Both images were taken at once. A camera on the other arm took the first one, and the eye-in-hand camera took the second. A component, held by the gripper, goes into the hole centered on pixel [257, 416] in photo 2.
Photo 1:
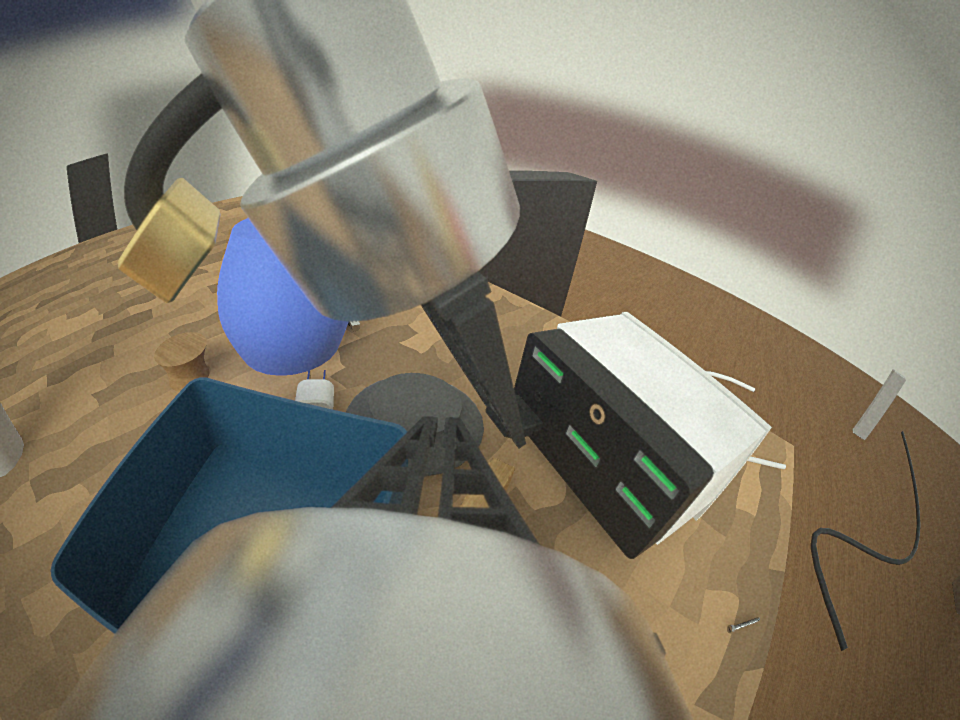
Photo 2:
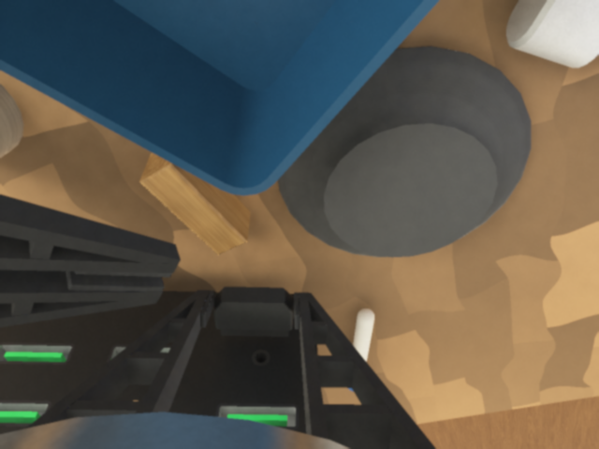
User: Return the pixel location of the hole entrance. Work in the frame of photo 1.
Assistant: (547, 364)

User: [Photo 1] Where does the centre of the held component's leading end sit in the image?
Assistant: (529, 412)

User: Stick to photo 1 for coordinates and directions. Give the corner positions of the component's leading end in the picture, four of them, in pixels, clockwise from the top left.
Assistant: (518, 394), (543, 422), (540, 430), (516, 402)

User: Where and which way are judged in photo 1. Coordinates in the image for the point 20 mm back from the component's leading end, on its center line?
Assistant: (502, 418)

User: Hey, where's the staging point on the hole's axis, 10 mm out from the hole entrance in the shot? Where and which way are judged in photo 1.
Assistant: (533, 367)

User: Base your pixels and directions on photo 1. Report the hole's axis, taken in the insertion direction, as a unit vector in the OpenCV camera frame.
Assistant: [0.87, -0.17, 0.47]

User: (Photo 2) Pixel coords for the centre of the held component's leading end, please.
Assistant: (255, 329)

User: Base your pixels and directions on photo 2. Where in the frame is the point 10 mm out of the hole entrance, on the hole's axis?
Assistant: (257, 403)

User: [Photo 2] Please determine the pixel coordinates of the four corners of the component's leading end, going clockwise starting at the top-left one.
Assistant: (222, 322), (288, 323), (288, 337), (220, 336)

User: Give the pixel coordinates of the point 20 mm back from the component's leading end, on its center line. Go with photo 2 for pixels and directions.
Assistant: (253, 301)

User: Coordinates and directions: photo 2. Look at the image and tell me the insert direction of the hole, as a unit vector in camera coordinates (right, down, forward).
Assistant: [-0.05, 0.74, 0.68]

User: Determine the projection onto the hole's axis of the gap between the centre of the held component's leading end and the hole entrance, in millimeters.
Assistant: 5.5 mm

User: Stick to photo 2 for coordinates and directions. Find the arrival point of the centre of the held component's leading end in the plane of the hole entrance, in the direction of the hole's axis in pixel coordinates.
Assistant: (255, 337)

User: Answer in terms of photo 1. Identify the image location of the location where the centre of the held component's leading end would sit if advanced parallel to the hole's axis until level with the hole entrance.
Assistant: (536, 409)

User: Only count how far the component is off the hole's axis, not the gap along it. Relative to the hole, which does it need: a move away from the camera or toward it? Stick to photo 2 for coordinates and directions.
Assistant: toward

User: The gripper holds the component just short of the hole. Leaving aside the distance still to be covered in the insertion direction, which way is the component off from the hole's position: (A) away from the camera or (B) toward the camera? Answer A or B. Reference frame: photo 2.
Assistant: A

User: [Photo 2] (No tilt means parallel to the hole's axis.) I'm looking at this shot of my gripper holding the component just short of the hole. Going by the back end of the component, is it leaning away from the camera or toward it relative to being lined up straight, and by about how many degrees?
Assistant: Toward the camera, 4°

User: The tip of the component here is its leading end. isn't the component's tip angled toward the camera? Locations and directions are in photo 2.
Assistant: no

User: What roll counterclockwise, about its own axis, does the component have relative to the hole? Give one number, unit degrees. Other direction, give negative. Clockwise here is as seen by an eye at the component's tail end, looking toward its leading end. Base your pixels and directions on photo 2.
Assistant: 0
